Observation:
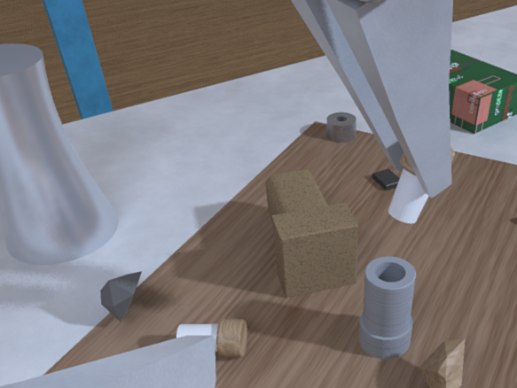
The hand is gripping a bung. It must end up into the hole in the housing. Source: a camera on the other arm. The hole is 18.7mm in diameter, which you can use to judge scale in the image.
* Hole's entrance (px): (390, 272)
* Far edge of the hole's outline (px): (391, 262)
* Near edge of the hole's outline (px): (389, 282)
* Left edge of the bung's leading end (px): (388, 210)
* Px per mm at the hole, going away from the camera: 1.1
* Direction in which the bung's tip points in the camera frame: [-0.31, 0.80, 0.52]
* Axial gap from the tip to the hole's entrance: 44.3 mm
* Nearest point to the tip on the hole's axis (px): (395, 210)
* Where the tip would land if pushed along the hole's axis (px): (396, 277)
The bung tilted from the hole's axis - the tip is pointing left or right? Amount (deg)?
Left, 17 deg
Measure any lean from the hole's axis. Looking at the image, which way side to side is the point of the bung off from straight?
Left
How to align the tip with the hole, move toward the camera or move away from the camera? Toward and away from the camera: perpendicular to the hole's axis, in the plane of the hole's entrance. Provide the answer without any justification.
Away
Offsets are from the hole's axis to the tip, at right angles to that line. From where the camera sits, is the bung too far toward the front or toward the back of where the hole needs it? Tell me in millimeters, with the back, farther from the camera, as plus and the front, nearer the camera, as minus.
-4.5 mm
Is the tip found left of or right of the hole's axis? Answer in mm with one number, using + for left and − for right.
-3.8
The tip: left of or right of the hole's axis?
Right
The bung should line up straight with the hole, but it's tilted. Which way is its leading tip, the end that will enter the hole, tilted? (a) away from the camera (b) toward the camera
b
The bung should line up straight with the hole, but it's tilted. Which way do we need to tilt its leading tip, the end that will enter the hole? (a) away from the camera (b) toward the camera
a
